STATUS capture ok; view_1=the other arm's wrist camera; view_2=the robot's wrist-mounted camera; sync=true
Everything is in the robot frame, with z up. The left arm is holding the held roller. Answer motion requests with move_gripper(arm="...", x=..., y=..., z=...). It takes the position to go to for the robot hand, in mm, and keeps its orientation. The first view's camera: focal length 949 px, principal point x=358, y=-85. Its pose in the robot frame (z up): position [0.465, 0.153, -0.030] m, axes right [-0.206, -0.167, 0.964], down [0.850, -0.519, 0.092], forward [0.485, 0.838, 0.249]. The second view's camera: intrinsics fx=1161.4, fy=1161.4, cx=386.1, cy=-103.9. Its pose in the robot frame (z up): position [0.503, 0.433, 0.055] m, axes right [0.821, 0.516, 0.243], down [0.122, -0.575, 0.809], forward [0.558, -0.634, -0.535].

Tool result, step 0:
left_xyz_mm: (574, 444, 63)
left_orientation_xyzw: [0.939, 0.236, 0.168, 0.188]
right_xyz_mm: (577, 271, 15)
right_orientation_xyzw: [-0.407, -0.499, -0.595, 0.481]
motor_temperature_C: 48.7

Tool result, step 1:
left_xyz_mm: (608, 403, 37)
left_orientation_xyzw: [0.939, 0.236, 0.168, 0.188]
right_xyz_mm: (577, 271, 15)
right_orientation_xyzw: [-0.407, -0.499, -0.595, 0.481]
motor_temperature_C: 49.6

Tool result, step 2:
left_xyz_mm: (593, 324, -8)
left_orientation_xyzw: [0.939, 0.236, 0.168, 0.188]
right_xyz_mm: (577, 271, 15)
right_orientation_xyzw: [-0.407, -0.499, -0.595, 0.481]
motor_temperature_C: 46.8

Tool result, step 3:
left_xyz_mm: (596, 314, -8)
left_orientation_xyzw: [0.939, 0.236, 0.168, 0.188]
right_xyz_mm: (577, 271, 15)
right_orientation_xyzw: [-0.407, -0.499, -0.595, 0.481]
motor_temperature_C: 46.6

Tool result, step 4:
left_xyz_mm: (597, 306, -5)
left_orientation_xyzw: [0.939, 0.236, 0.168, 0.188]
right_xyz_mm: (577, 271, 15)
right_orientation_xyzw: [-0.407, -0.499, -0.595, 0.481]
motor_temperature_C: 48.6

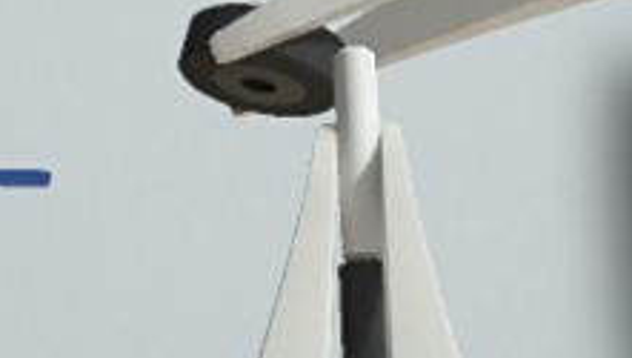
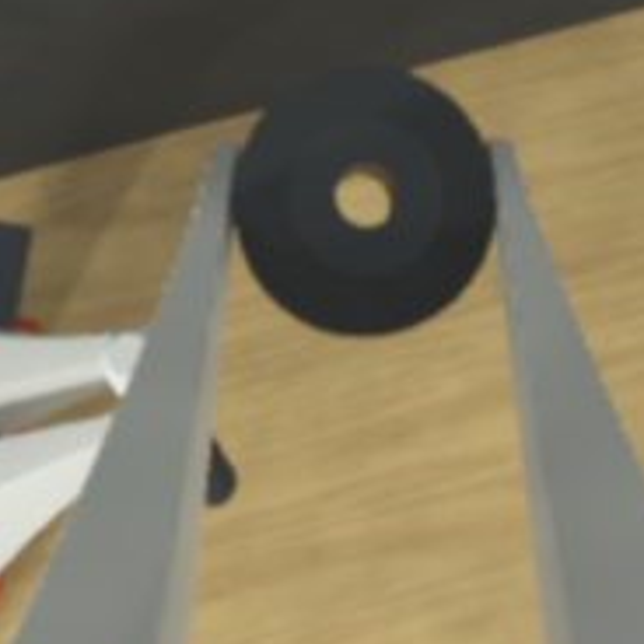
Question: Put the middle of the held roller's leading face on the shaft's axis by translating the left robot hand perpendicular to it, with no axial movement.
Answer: move_gripper(arm="left", x=567, y=288, z=6)

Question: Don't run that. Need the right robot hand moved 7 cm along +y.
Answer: move_gripper(arm="right", x=577, y=341, z=15)
